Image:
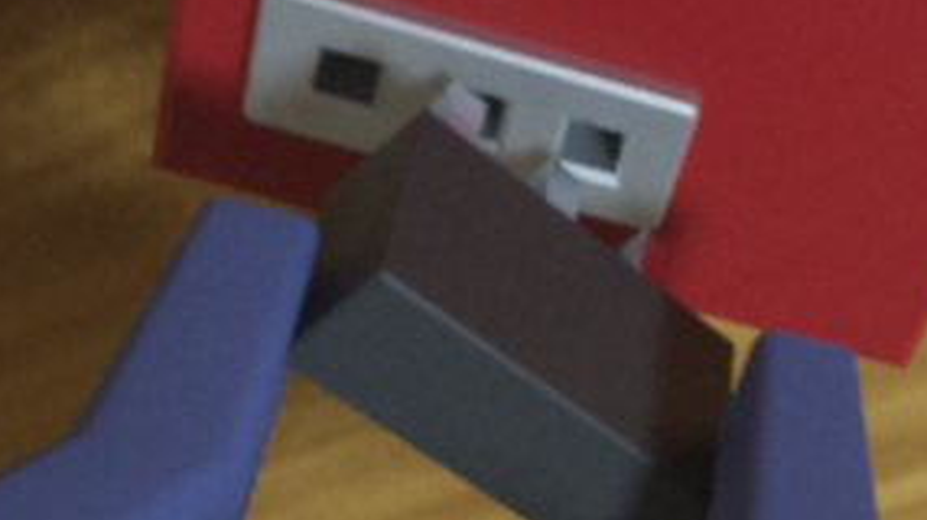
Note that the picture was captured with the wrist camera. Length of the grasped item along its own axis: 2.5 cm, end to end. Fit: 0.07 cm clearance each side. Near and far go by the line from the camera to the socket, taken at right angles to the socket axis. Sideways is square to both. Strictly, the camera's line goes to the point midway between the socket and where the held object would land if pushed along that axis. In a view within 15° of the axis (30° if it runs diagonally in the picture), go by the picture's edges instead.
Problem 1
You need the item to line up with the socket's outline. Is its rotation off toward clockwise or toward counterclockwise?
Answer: It's off toward clockwise.
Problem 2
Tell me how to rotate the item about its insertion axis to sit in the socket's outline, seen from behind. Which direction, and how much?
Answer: Counterclockwise, 29 degrees
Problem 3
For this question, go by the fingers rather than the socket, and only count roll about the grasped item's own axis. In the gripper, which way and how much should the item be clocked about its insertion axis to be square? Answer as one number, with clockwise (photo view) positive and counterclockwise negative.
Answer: -29°
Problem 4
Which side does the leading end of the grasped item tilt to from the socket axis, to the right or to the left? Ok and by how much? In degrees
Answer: left, 2°
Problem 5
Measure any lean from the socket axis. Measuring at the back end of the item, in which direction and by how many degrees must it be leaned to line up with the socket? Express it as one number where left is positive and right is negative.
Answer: +2°
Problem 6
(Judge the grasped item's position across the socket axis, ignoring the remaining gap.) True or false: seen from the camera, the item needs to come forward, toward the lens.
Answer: True
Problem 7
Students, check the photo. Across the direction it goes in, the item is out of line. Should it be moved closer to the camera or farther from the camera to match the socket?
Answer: Closer
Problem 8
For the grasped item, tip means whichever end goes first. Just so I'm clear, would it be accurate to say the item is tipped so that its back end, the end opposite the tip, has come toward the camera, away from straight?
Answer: Yes
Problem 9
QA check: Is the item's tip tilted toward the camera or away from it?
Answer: The tip is tilted 5° away from the camera.
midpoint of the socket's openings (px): (469, 117)
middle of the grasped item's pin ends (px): (555, 178)
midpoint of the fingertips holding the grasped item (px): (521, 359)
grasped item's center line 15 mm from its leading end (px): (528, 328)
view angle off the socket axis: 42°
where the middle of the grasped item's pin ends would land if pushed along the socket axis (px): (561, 154)
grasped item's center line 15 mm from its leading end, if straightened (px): (513, 341)
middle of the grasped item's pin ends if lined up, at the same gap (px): (462, 141)
